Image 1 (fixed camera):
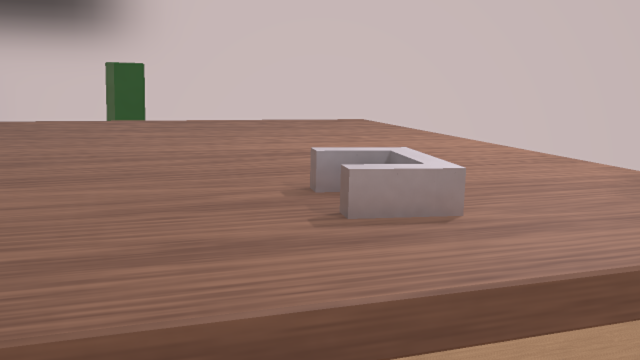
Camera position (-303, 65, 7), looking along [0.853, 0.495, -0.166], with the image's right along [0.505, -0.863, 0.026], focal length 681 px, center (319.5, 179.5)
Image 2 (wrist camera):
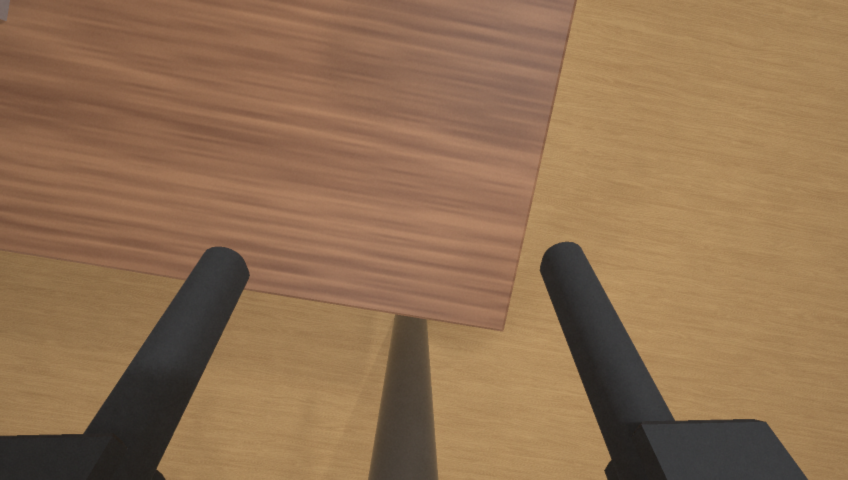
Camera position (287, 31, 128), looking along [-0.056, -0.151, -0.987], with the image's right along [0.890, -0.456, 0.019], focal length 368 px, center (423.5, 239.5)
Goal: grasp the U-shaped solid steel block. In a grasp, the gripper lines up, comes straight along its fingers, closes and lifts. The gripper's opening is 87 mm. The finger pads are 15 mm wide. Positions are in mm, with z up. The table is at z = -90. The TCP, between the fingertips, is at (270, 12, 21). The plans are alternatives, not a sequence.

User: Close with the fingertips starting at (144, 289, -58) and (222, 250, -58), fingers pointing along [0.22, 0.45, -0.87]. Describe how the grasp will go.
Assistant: It slips out of the fingers as they lift.

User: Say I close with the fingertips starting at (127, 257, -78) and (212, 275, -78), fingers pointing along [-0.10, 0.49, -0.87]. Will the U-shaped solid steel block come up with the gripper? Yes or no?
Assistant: No
